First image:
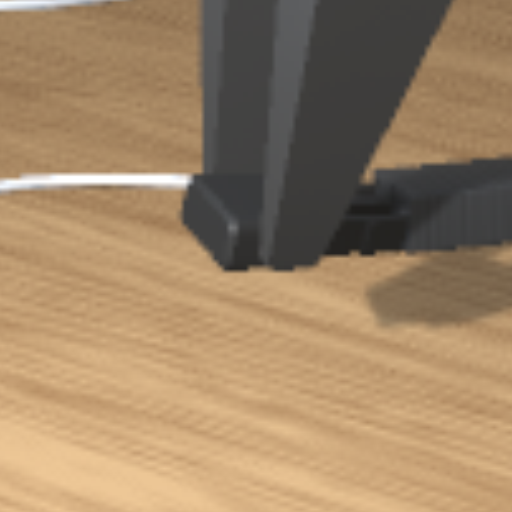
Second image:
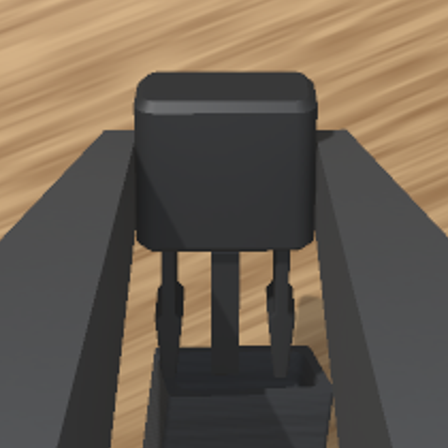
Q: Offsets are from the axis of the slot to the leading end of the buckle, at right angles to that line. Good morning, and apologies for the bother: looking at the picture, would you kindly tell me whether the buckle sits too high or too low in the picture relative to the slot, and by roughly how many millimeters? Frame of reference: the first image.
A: Too low, by 0.8 mm
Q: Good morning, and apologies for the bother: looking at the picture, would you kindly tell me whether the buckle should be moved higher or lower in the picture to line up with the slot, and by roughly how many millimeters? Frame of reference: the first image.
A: Higher, by 0.8 mm
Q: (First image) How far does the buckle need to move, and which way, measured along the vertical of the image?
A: 0.8 mm toward the top
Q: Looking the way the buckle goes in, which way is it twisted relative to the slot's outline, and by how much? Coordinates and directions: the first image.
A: Clockwise, 13°
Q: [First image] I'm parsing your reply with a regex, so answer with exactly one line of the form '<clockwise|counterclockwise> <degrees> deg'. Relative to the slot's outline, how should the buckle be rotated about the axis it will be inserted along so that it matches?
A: counterclockwise 13 deg
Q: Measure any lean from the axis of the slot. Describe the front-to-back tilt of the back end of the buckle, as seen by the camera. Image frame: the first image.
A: Leaning toward the camera
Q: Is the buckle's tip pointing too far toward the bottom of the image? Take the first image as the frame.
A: Yes
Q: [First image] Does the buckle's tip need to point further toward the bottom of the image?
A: No
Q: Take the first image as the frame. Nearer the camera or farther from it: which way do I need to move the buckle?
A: Farther from it.
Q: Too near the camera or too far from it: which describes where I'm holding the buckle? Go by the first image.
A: Too near the camera.
